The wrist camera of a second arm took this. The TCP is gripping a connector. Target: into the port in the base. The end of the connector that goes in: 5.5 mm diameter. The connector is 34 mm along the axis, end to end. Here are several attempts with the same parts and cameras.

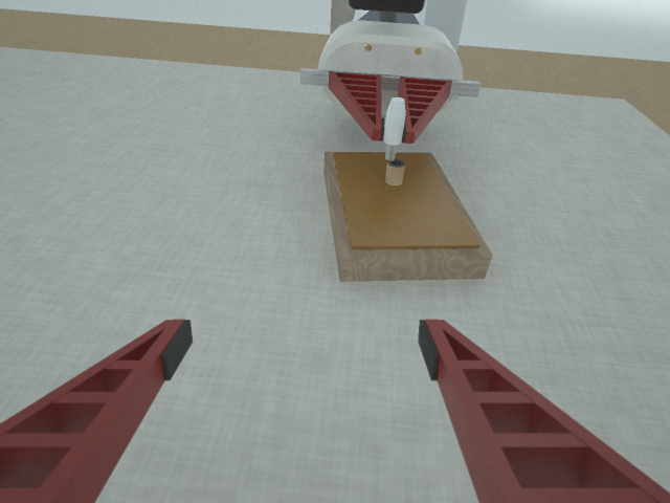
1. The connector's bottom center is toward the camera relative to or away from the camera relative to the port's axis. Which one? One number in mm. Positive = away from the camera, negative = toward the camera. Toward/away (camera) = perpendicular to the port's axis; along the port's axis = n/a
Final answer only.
-5.4
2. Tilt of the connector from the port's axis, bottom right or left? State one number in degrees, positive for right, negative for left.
0
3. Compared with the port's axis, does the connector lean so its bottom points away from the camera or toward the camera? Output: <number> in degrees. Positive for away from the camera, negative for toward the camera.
0
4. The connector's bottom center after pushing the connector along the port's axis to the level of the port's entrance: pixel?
(388, 166)

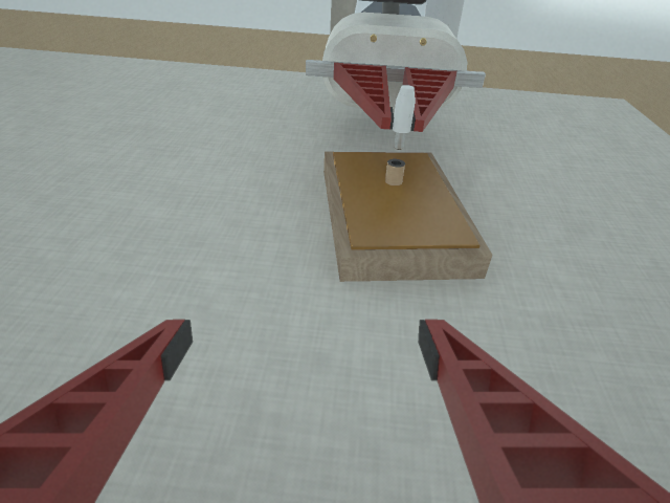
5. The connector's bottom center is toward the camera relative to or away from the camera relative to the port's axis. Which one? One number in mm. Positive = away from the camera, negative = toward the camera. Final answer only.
0.0
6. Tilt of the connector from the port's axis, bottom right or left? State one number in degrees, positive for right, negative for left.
0
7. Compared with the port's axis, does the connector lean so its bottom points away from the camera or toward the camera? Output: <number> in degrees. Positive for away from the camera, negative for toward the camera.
0
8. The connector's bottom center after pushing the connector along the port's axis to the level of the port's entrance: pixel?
(396, 162)

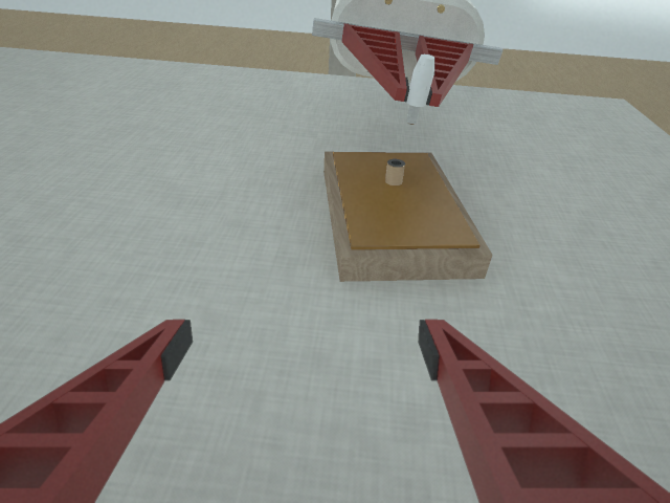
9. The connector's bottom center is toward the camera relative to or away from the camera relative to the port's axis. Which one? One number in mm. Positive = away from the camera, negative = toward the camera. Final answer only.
-6.4
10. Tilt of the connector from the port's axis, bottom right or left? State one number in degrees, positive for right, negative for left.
-5
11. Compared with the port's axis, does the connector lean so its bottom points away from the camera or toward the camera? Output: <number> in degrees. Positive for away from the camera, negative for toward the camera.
3
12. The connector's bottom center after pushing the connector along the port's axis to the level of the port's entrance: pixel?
(403, 168)

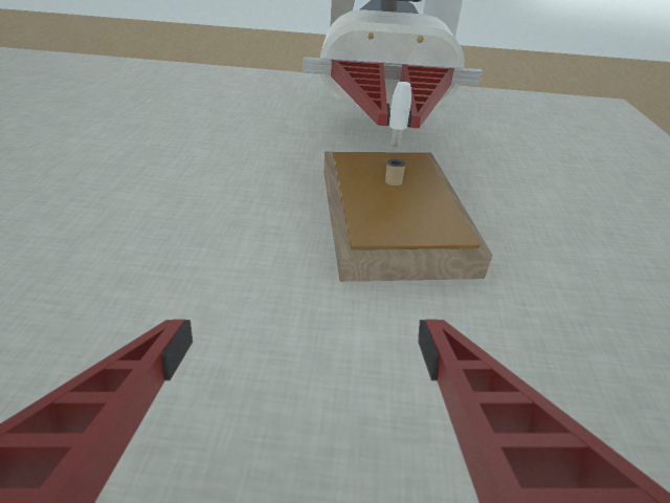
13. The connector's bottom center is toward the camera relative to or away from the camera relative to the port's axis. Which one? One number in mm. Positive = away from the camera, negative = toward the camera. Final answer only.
1.3
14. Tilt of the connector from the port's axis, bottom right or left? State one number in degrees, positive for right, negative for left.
0
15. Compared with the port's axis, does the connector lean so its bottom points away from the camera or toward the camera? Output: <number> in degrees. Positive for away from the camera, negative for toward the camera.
0
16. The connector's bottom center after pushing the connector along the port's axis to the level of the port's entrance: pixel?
(392, 161)

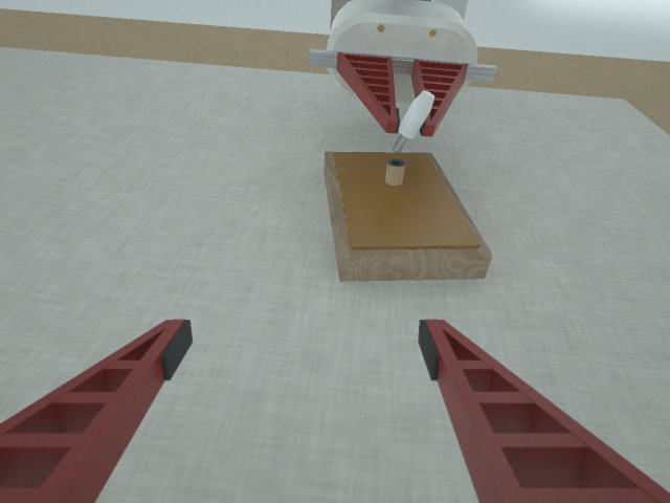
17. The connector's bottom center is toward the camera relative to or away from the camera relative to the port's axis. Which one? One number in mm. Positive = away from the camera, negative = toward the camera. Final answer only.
-10.6
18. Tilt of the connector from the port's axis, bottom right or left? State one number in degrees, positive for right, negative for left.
-21
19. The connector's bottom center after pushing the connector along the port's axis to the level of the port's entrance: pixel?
(392, 170)
